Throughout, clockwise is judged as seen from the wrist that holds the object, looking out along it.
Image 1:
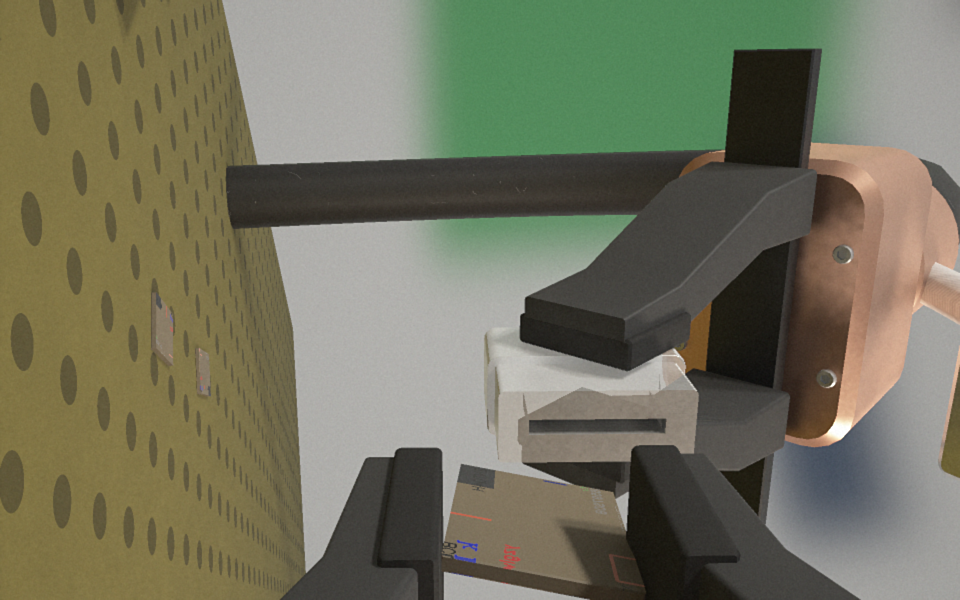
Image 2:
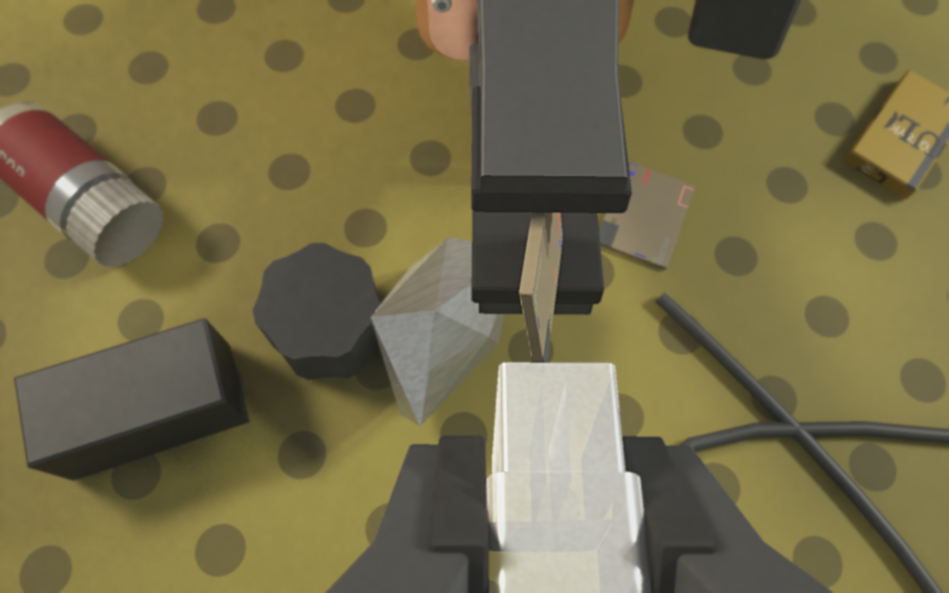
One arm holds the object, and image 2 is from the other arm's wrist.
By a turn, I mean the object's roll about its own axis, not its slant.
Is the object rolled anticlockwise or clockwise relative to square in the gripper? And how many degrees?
10° clockwise
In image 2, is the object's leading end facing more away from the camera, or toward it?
toward
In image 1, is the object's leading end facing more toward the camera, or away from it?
away
